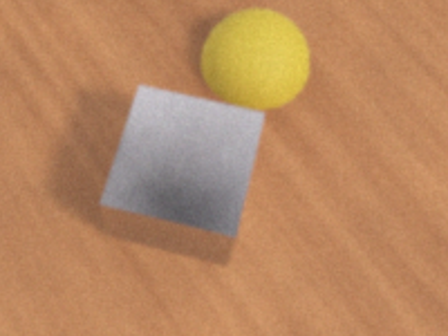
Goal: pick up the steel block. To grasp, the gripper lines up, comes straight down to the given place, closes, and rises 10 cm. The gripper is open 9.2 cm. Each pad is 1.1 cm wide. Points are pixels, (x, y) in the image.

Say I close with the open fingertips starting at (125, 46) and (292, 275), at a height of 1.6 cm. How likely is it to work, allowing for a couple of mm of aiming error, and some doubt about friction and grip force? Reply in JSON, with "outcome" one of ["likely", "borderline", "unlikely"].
{"outcome": "borderline"}
